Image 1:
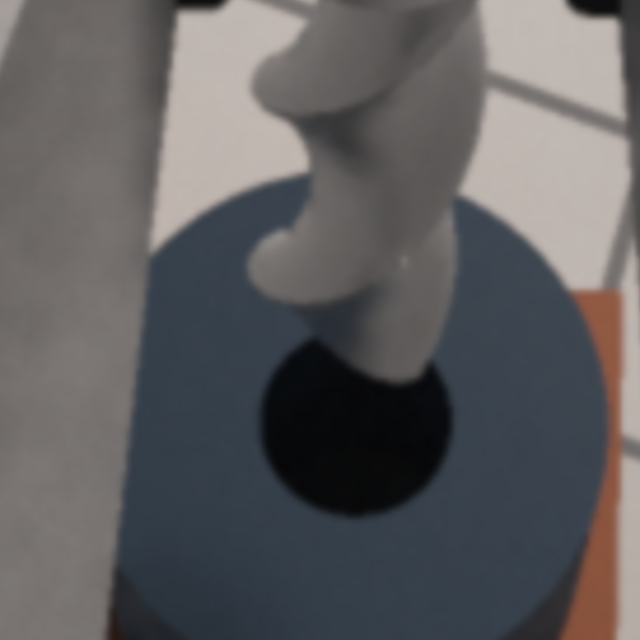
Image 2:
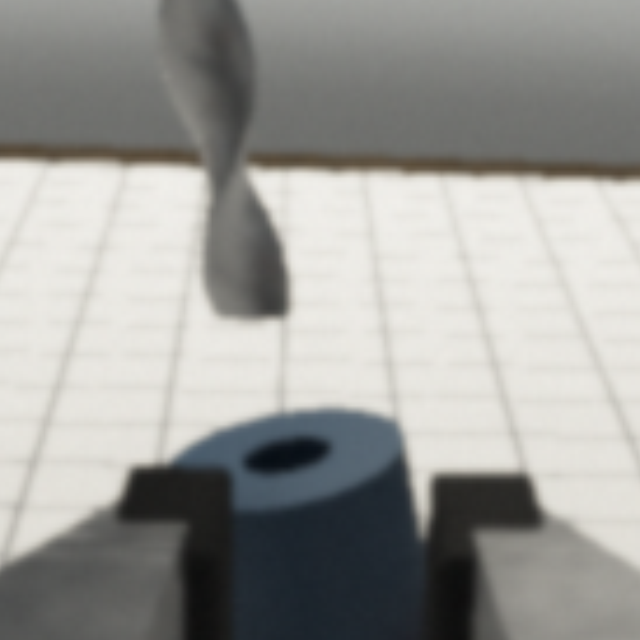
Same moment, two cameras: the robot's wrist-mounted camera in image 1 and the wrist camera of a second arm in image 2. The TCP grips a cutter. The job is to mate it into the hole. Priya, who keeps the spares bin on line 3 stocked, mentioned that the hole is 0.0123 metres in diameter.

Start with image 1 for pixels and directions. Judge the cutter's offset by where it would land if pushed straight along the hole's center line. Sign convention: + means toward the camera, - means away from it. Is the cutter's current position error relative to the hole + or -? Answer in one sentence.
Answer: The error is -.
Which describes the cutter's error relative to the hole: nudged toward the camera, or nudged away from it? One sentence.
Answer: It's nudged away from the camera.
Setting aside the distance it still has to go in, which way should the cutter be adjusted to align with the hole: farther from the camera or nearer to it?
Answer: Nearer
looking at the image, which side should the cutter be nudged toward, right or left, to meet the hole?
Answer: right
